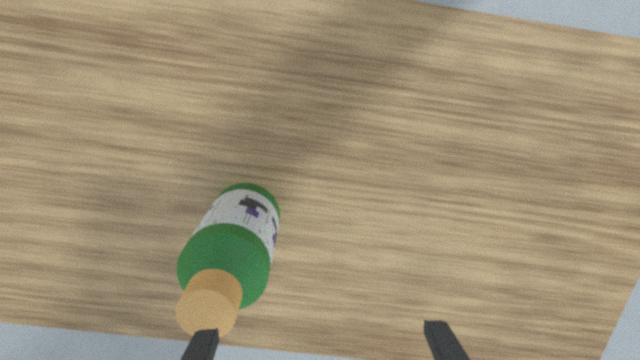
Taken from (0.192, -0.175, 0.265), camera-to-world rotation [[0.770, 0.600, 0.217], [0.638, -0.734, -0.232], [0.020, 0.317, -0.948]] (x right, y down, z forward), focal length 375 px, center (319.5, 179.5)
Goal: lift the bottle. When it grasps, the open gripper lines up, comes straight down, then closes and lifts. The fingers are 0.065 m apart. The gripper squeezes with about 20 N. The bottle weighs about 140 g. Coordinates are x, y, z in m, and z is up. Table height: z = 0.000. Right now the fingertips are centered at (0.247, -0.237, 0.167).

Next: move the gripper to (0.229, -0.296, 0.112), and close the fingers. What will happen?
It's held firmly, and lifts cleanly.

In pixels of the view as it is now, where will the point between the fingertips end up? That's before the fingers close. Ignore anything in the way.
(211, 308)

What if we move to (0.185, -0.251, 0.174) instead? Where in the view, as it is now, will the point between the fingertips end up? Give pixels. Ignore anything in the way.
(113, 263)
